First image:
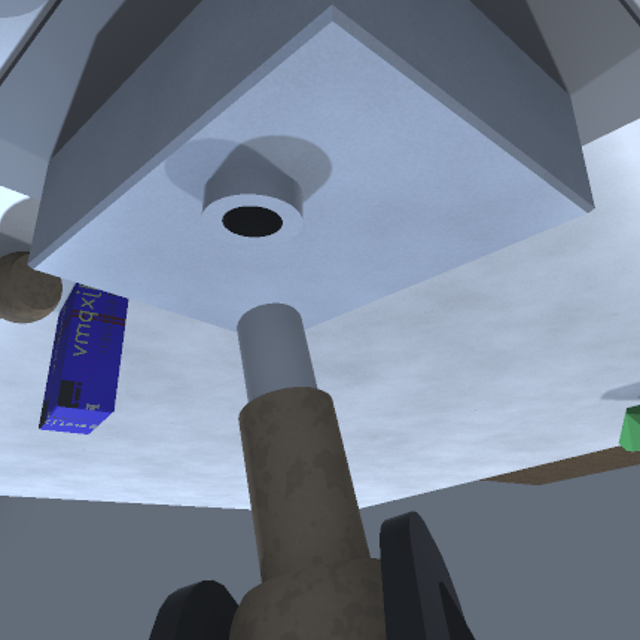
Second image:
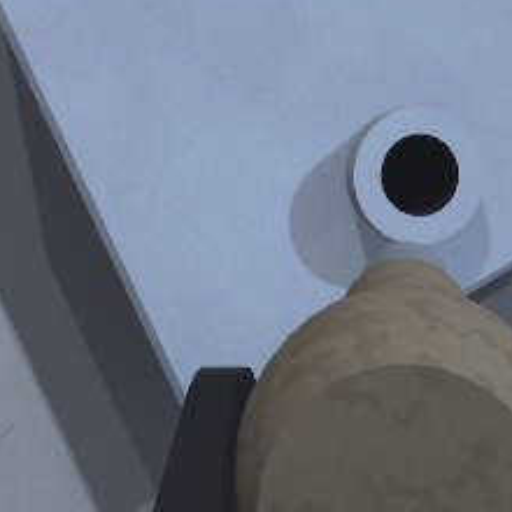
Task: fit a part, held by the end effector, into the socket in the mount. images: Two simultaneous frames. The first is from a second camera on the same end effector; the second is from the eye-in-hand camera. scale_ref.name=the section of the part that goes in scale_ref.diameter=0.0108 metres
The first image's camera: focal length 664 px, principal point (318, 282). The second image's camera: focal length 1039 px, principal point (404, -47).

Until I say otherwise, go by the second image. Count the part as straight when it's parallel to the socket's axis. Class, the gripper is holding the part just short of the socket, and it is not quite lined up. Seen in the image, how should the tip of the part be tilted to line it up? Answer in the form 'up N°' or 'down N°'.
down 7°

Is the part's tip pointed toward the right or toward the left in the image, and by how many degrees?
Toward the right, 14°

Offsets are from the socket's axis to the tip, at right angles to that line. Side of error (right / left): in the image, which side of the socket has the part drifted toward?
Left

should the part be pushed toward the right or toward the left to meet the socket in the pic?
toward the right

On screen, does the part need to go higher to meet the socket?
Yes
